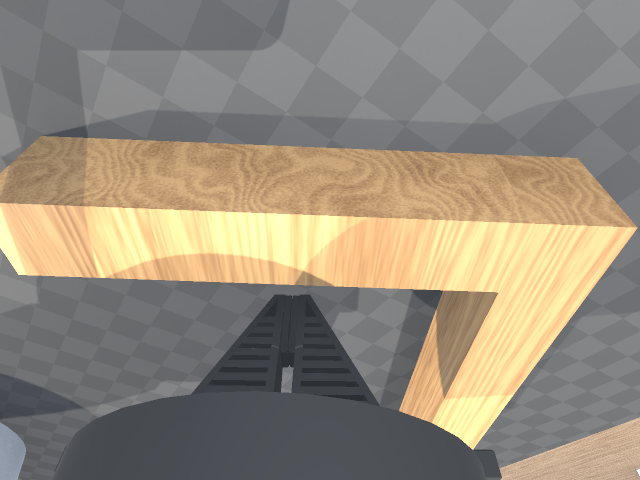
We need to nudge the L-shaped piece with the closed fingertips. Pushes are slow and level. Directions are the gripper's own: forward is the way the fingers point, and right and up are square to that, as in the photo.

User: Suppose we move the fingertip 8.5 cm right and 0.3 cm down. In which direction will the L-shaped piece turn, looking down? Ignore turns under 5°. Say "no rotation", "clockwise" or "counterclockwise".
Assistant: no rotation

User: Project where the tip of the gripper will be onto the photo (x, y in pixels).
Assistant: (574, 312)

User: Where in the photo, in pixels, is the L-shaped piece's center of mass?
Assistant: (395, 303)

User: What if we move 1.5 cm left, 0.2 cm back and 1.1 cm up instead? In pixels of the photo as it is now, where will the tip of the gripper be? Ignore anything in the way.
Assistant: (235, 285)

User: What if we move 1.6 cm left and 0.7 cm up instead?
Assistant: (235, 286)

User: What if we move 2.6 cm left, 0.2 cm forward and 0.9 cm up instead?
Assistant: (201, 279)

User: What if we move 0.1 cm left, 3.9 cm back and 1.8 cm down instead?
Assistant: (282, 468)

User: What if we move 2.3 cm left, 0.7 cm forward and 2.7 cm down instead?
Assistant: (232, 335)
